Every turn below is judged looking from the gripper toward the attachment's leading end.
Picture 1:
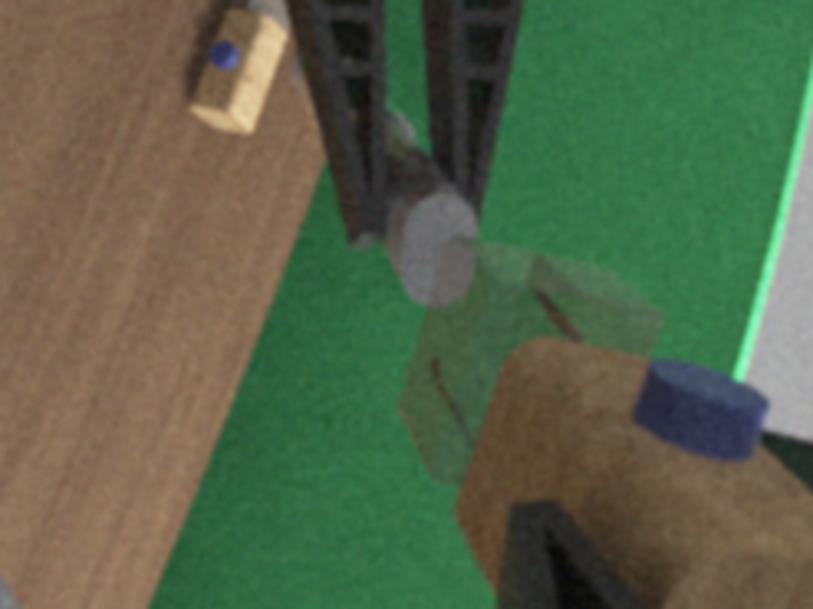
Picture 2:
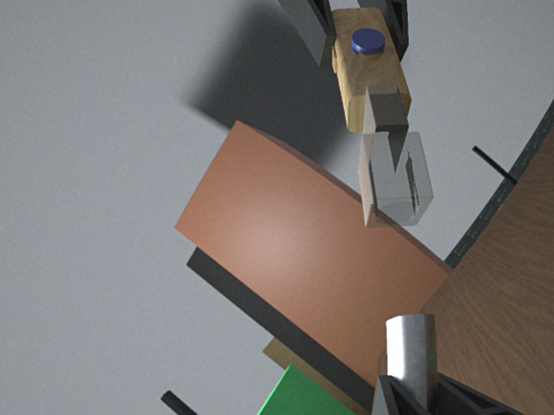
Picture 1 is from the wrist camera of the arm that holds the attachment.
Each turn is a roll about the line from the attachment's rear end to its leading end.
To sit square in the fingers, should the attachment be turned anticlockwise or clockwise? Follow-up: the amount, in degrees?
Anticlockwise, 12.3 degrees

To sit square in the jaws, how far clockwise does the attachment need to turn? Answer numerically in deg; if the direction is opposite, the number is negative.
-12.3
